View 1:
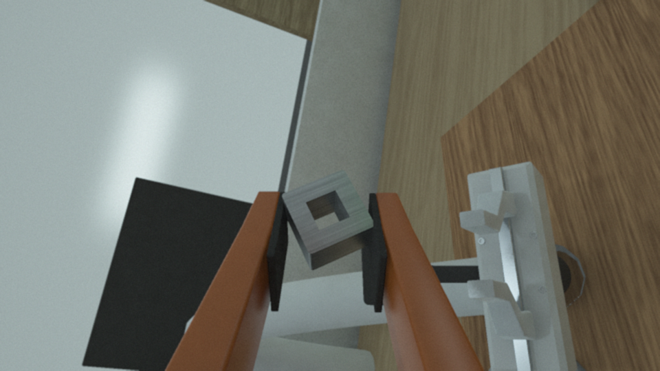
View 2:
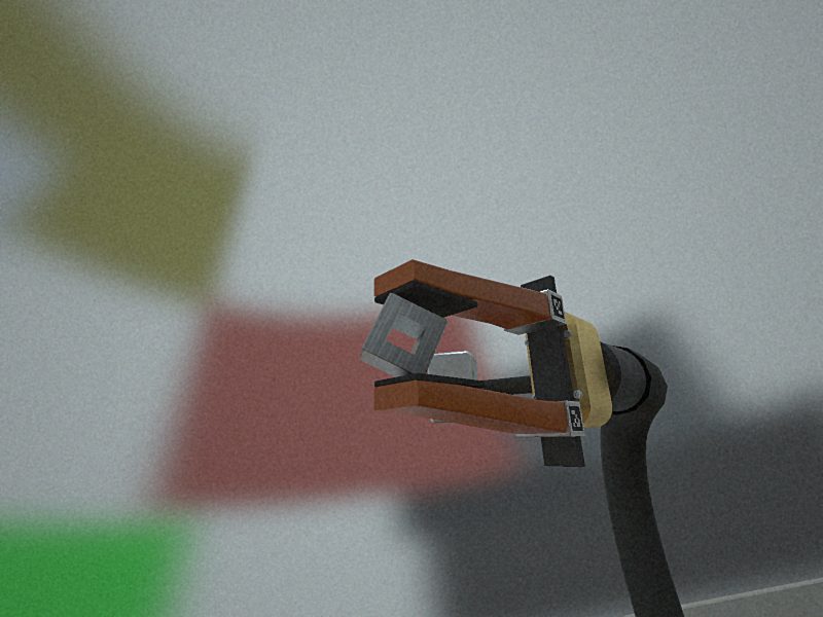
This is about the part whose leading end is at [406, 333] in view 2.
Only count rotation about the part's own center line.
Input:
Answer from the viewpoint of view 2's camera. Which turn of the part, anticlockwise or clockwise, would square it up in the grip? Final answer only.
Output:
anticlockwise
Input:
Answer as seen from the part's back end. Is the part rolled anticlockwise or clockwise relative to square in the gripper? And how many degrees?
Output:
26 deg anticlockwise
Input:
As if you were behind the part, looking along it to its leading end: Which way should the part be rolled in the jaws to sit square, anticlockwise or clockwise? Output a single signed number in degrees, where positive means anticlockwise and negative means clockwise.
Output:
-26
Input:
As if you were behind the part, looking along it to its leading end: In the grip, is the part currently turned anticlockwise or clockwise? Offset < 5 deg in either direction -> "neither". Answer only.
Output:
anticlockwise
